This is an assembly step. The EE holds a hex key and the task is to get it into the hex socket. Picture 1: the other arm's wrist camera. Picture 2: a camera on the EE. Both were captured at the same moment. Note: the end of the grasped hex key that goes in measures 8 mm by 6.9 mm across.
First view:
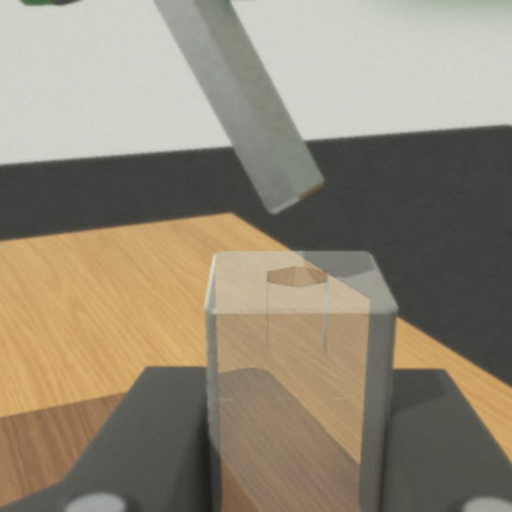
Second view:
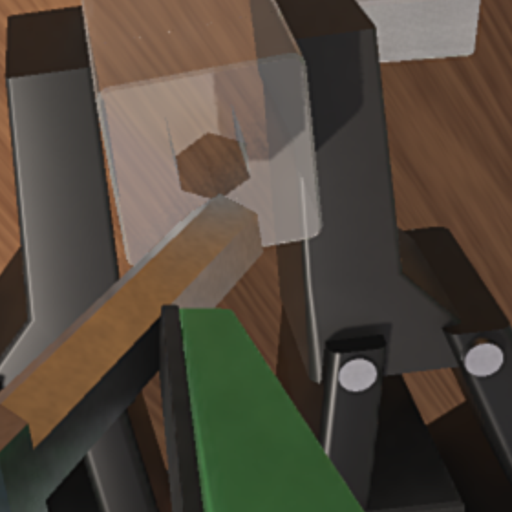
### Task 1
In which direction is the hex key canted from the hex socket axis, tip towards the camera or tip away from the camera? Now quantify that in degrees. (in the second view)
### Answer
Away, 16°

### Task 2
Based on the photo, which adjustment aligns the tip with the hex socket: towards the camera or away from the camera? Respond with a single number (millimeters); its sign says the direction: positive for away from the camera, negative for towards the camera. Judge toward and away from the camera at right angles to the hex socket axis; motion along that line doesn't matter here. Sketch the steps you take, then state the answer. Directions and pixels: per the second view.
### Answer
The second view: tip at (228, 230), hex socket at (213, 167)
The first view: tip at (297, 200), hex socket at (297, 276)
Let g be the gap along the axis, d the offset away from the second view's camera, and s the offset to the right in the second view
s ≈ -0.3 mm
In the second view it looks 6.3 mm out along the axis: 0.52 g + 0.86 d = 6.3
In the first view it looks 8.5 mm out along the axis: 0.95 g - 0.31 d + 0.05 s = 8.5
Solving: g = 9.5 mm, d = 1.6 mm
Answer: -1.6

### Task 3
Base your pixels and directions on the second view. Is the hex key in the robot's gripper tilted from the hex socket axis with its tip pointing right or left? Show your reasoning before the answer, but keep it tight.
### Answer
Tip at (228, 230)
30 mm back along its center line: (84, 378)
If it were straight, that would be at (289, 442)
The difference has a component of 178.8 px left
At about 13.0 px/mm, that's 178.8 / 13.0 = 13.8 mm
Its rear end leans asin(13.8 / 30) = 27° that way, so its tip points right
Answer: Right

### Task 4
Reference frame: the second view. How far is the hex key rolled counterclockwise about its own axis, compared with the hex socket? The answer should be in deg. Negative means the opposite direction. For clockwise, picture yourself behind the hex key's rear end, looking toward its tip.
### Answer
3
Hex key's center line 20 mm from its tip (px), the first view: (207, 31)
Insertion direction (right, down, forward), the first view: [-0.01, 0.91, 0.42]
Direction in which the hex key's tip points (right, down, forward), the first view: [0.48, 0.85, 0.21]
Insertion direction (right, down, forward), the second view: [-0.02, -0.48, 0.88]
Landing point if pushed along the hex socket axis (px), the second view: (213, 180)
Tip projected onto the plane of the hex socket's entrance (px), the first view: (296, 281)
